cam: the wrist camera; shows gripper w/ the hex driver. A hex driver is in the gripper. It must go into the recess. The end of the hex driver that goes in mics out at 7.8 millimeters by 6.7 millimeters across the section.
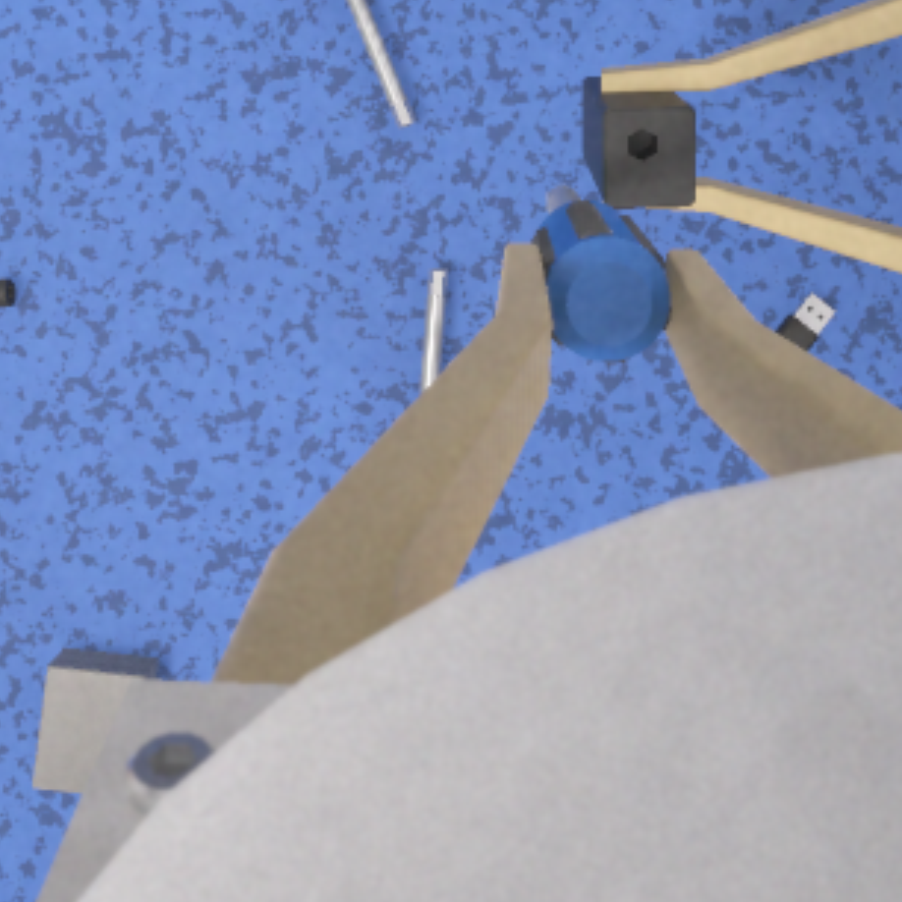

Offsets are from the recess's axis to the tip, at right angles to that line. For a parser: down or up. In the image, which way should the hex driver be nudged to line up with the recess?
up
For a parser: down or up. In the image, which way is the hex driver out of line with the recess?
down
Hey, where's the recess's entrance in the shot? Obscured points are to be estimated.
(642,144)
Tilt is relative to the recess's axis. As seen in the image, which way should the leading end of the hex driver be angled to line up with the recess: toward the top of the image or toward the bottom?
top
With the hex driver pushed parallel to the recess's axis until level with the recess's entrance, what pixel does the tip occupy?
(557,186)
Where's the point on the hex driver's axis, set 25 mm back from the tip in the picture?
(569,216)
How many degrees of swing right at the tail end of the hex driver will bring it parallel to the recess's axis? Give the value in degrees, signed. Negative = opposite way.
1
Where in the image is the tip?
(561,199)
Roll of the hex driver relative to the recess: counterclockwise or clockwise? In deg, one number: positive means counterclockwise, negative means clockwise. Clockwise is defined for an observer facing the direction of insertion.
0
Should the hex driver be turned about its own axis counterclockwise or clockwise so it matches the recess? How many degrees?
0°
